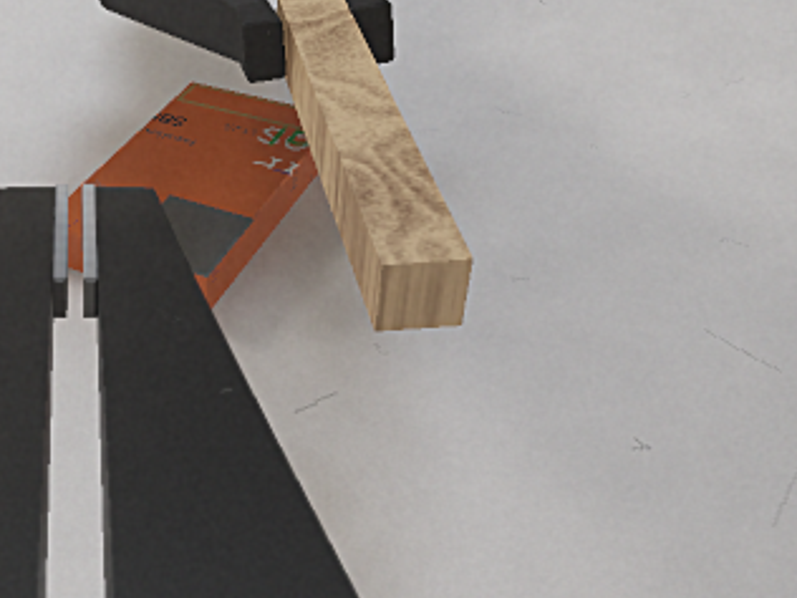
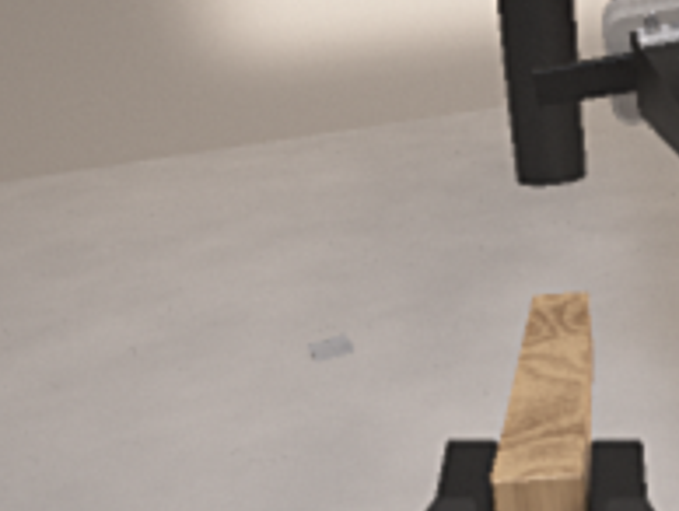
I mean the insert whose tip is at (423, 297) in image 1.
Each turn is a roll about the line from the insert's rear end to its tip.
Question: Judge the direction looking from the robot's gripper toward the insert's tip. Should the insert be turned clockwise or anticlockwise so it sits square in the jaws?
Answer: Clockwise
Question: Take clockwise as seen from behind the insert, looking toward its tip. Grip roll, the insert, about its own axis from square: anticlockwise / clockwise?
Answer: Anticlockwise
